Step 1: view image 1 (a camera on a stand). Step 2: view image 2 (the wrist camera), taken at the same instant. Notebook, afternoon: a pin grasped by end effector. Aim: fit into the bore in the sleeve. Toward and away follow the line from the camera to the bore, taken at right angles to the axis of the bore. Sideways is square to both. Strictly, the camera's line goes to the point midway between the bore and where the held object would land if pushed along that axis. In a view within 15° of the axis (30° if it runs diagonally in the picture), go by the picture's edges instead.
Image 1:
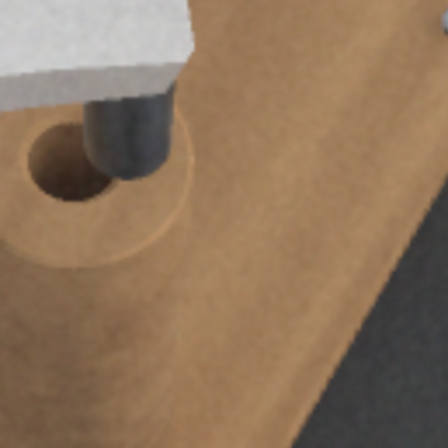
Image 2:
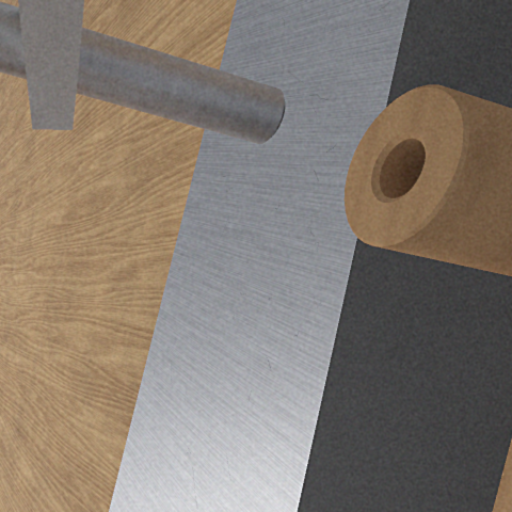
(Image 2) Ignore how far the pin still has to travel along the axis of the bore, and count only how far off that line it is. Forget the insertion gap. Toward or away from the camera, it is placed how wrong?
Too far away from the camera

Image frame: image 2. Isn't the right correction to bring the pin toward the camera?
Yes

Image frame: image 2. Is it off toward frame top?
Yes

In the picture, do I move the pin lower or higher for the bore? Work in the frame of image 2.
Move it lower in the picture.

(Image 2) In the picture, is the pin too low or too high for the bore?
It's too high in the picture.
